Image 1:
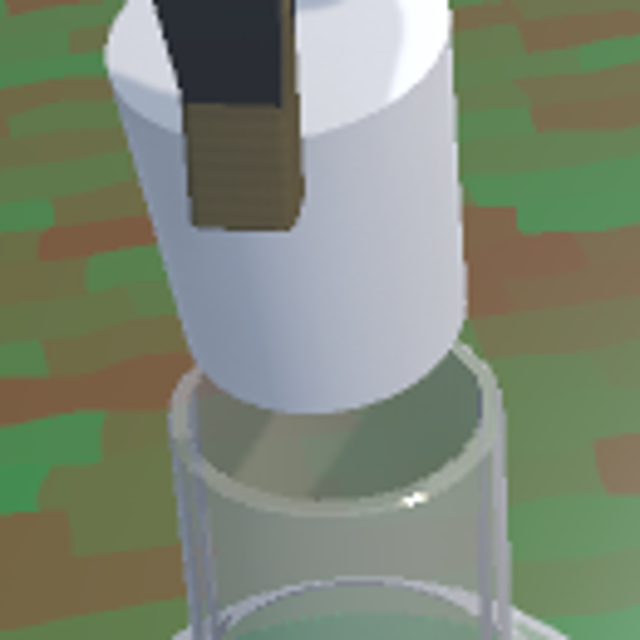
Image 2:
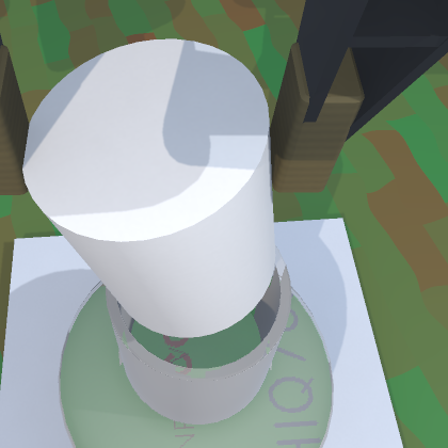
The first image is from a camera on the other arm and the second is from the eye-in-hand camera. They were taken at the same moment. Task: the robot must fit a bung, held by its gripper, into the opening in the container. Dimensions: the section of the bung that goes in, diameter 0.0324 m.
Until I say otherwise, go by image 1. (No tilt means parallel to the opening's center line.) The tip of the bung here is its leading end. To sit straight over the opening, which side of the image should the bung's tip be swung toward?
Left
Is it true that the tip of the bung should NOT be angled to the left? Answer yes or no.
no
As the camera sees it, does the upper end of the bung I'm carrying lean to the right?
No
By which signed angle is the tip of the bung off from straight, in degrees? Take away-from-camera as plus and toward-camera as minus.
+10°
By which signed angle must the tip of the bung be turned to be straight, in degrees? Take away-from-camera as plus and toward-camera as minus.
-10°
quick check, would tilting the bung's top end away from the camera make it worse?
no
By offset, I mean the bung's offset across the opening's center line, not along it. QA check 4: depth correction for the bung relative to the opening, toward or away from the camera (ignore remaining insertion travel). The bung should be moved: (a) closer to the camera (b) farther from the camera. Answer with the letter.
b
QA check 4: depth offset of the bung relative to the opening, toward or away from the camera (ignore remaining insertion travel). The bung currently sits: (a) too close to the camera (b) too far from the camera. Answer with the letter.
a
